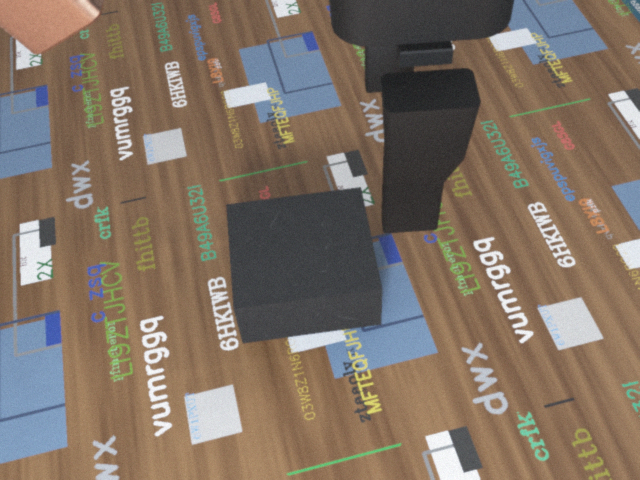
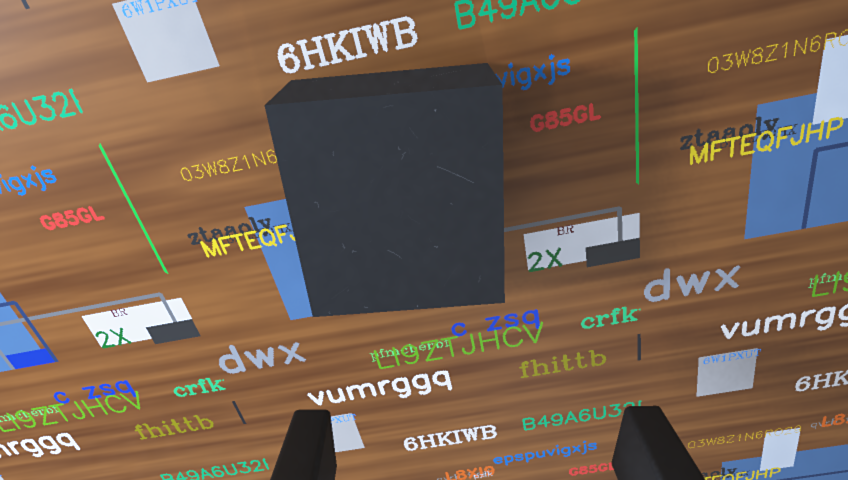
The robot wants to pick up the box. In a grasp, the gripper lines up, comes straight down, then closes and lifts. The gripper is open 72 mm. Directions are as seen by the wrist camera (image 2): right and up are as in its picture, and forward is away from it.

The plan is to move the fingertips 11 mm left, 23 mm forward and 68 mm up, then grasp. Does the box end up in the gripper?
No
